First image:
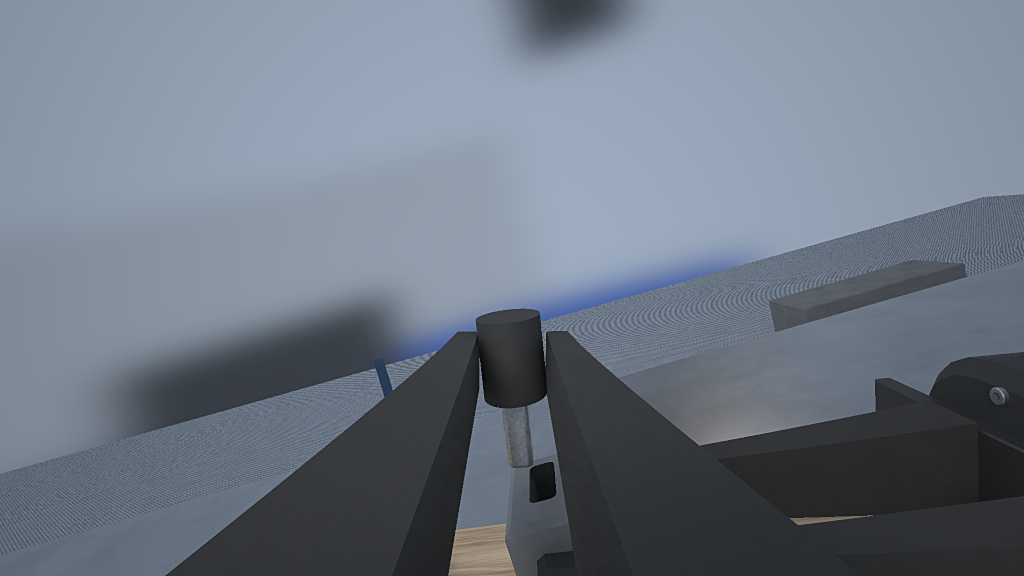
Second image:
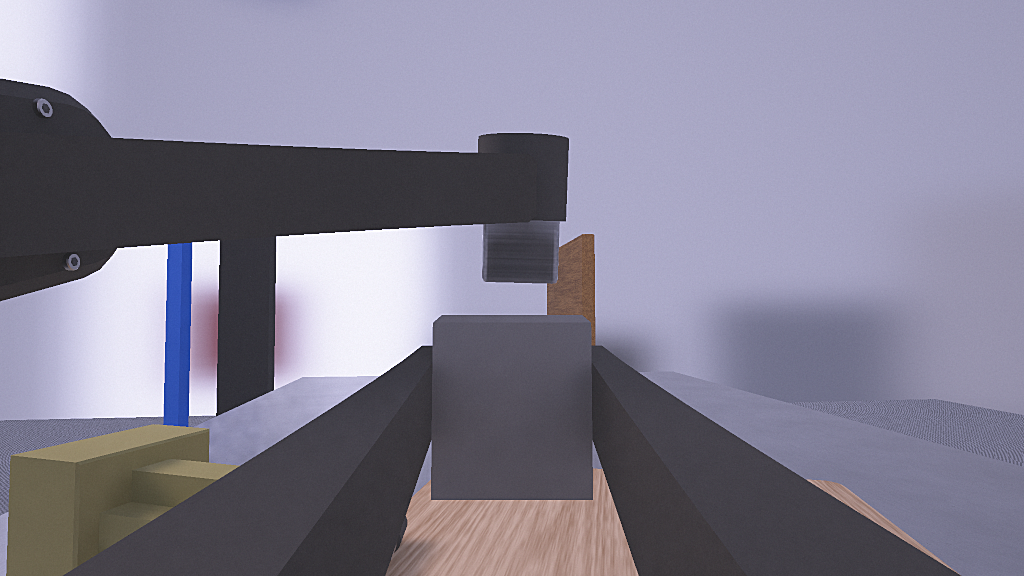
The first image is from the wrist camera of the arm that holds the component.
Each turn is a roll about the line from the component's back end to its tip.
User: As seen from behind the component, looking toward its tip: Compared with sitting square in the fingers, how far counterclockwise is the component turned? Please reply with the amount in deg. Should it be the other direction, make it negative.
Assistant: -3.3

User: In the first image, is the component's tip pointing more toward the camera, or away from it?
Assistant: away

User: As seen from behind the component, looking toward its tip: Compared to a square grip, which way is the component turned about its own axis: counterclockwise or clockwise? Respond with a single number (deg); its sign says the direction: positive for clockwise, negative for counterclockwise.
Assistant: 3.3
